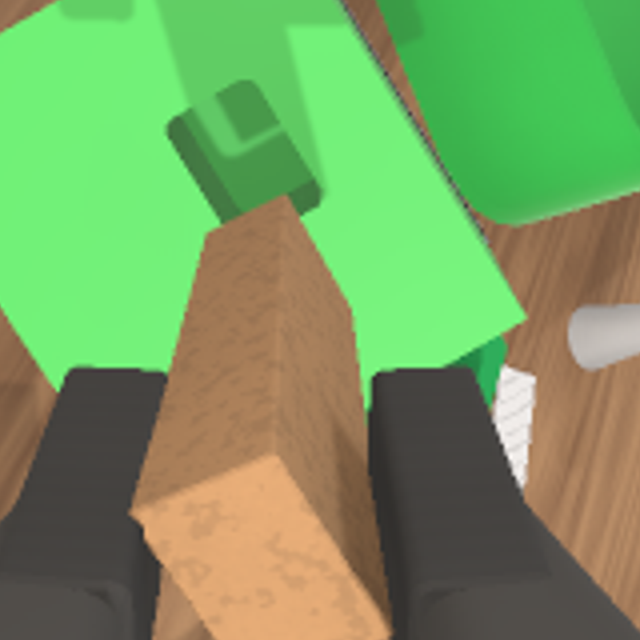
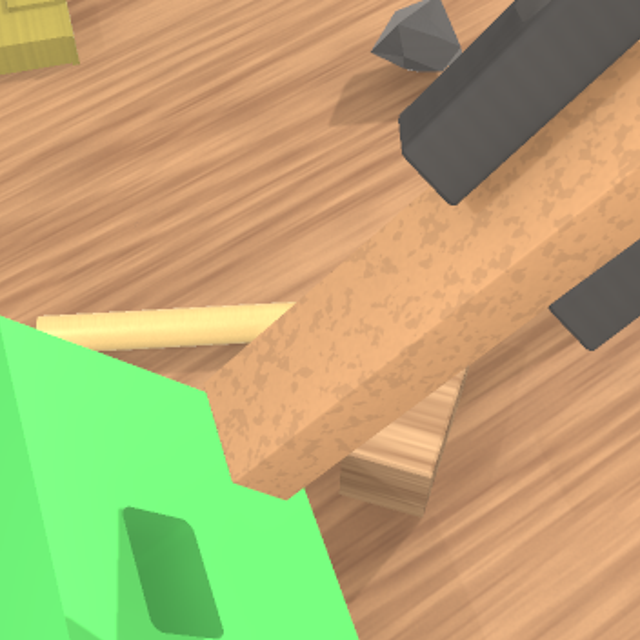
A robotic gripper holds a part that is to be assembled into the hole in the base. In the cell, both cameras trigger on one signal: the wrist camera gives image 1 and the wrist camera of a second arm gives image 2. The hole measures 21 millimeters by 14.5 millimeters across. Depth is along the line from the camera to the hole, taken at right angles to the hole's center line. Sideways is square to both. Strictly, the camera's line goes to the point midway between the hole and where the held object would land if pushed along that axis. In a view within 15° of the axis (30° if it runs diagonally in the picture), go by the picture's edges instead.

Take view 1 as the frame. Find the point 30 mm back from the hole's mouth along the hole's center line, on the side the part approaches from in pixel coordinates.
(232, 223)
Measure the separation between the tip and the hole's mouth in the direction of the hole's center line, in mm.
19
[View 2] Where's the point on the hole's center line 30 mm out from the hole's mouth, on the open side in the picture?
(319, 463)
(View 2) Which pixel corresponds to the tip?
(244, 442)
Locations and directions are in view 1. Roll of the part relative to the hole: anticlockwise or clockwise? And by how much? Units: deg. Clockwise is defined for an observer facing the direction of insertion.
3° clockwise
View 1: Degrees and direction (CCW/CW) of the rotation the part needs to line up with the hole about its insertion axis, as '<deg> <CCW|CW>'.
3 CCW
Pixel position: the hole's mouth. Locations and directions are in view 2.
(173, 572)
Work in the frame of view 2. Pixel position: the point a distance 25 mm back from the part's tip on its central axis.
(373, 338)
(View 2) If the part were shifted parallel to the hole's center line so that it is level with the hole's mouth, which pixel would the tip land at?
(158, 511)
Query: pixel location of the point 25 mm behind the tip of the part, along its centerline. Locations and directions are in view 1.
(275, 347)
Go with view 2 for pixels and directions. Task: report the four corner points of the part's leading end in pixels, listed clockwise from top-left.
(201, 382), (255, 405), (286, 502), (231, 483)
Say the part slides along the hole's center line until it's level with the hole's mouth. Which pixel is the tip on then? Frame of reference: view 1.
(281, 230)
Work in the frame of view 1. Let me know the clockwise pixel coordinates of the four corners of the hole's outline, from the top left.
(159, 124), (250, 73), (328, 200), (238, 250)
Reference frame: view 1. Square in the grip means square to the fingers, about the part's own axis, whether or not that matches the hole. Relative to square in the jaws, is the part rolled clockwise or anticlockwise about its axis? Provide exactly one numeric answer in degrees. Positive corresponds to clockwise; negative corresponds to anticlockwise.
-28
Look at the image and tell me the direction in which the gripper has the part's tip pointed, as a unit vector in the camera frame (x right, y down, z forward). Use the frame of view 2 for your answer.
[-0.71, 0.51, 0.49]
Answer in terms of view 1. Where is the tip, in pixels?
(279, 273)
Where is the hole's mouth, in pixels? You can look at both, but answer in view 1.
(244, 163)
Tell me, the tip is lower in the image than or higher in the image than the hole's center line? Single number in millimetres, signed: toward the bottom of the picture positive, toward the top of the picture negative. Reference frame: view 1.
10
